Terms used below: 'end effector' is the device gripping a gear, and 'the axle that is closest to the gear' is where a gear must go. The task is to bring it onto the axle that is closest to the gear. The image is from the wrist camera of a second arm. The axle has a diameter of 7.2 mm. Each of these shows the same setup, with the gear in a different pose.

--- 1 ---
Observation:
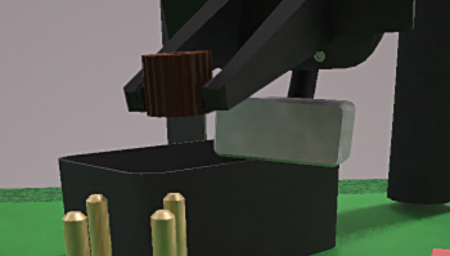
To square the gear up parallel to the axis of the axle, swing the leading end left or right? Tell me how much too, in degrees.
left, 1°
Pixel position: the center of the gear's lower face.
(180,112)
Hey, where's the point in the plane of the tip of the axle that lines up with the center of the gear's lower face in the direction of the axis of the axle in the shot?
(184,193)

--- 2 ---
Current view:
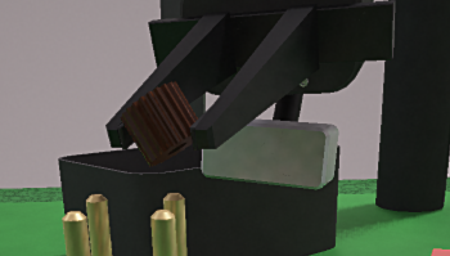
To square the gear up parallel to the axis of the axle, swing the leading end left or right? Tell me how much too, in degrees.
left, 29°
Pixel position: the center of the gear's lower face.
(177,148)
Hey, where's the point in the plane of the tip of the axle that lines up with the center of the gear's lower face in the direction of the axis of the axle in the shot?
(179,193)
